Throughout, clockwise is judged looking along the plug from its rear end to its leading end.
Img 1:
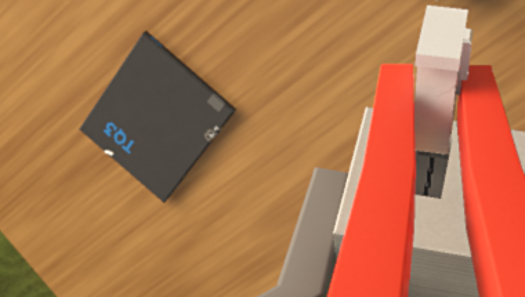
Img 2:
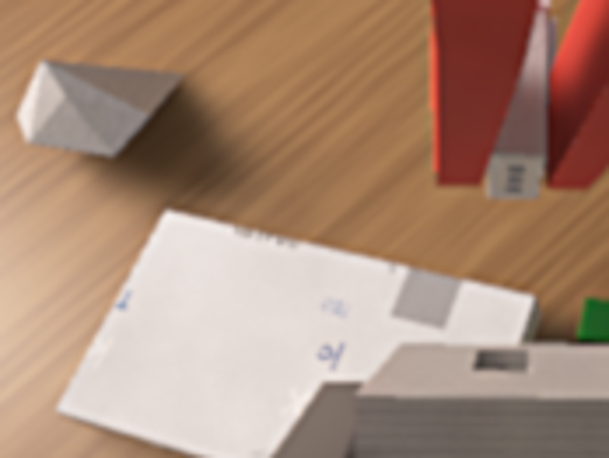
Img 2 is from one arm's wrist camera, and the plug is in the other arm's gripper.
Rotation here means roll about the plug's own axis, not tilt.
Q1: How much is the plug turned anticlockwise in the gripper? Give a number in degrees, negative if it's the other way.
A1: -8

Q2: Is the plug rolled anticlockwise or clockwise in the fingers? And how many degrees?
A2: Clockwise, 8°

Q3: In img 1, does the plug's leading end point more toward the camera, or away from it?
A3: Away
